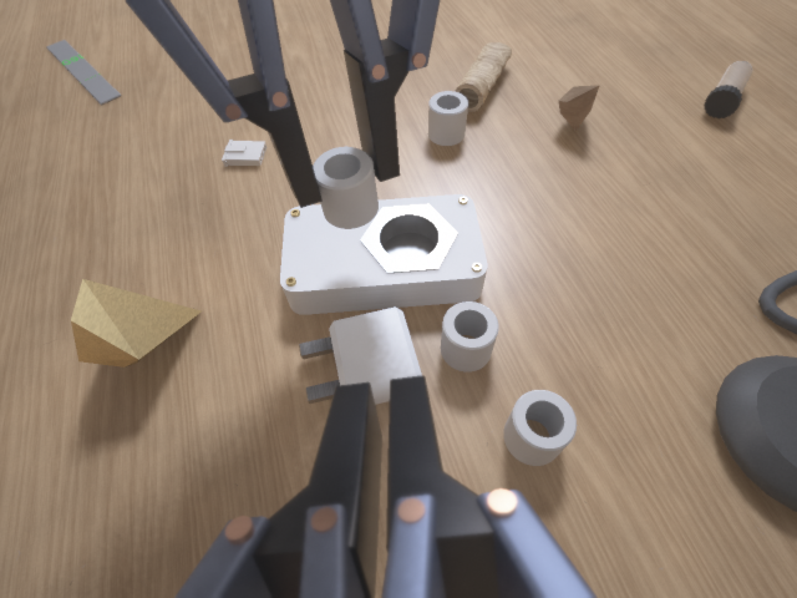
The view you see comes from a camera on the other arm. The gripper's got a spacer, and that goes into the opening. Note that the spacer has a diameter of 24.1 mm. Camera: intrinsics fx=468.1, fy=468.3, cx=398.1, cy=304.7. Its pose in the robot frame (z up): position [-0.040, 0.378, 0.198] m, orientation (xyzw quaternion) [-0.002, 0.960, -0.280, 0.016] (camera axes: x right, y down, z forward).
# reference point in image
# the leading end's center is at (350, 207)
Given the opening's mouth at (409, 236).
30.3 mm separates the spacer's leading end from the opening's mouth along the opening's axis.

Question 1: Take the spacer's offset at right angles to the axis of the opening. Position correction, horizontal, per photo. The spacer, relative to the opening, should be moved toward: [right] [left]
Right

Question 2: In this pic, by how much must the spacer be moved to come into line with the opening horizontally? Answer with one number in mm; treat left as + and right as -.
-26 mm

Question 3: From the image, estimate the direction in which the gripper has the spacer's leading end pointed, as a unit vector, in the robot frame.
[-0.03, -0.02, -1.00]

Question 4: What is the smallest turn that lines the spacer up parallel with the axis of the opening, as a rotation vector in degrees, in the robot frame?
[1, -2, 0]

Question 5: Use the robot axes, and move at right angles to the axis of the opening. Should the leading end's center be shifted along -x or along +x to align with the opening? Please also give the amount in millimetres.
-x, 25 mm

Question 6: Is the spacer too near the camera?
Yes

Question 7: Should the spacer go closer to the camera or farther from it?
Farther

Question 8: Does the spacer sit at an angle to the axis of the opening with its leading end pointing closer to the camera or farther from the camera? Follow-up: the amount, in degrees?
Farther, 1°

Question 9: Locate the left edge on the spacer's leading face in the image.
(323, 210)

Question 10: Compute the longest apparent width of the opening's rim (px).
60 px

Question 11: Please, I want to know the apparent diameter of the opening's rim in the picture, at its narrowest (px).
46 px

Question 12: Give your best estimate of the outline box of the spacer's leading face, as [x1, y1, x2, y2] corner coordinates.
[323, 187, 378, 229]

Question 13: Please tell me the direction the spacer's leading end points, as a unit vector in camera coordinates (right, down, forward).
[0.06, 0.52, 0.85]

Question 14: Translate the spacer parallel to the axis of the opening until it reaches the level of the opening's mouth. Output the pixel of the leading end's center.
(358, 252)
